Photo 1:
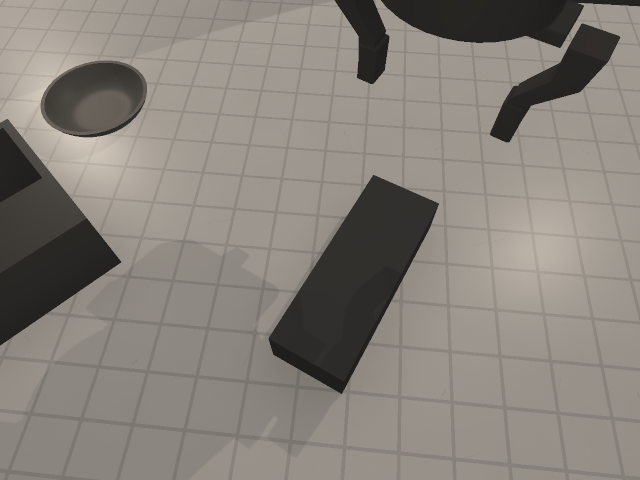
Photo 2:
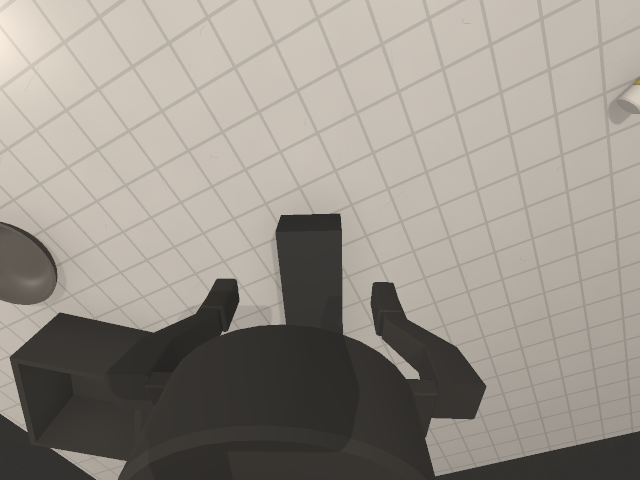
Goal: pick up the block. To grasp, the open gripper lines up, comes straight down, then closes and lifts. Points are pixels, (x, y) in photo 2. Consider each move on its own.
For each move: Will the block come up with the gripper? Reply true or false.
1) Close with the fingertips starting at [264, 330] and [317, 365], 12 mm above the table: false
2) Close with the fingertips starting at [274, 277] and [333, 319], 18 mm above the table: false
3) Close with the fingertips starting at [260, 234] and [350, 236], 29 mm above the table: true
